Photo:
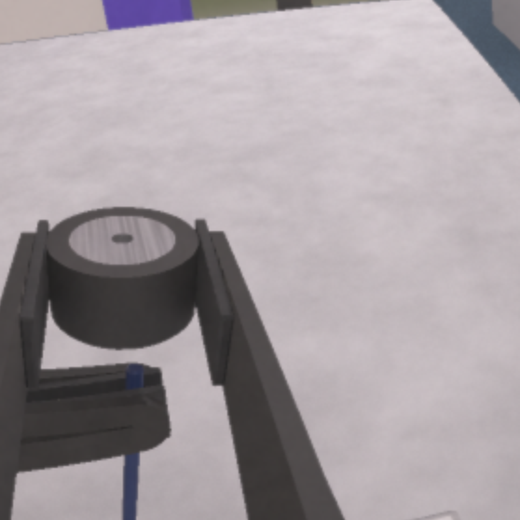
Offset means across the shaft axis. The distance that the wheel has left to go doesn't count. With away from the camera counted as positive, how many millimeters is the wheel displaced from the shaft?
3 mm
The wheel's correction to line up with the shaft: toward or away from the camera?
Toward
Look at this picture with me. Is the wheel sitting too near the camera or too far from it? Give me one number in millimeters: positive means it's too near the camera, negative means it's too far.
-3 mm
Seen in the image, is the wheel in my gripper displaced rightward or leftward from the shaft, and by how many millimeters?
Leftward, 3 mm
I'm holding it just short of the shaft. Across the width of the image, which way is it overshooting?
To the left.
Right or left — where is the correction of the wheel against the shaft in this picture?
Right
